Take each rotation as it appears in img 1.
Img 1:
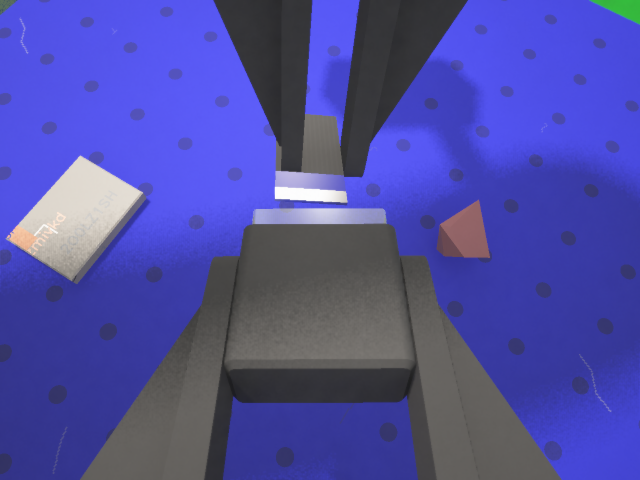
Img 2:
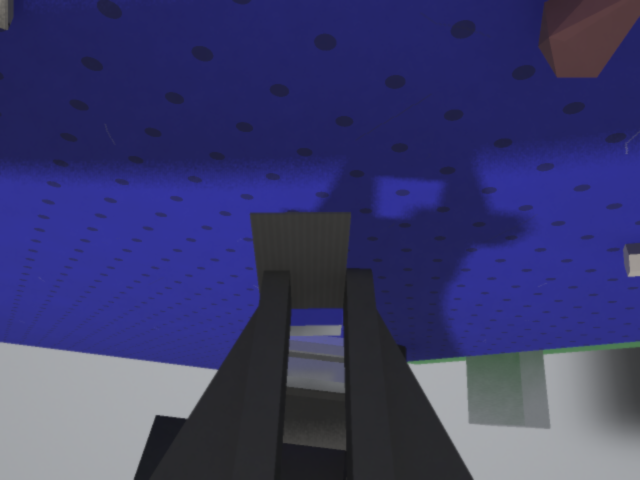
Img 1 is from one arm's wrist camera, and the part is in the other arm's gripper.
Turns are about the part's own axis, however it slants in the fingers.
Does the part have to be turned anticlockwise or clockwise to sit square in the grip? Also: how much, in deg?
2.5 deg anticlockwise
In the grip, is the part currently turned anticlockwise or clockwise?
Clockwise
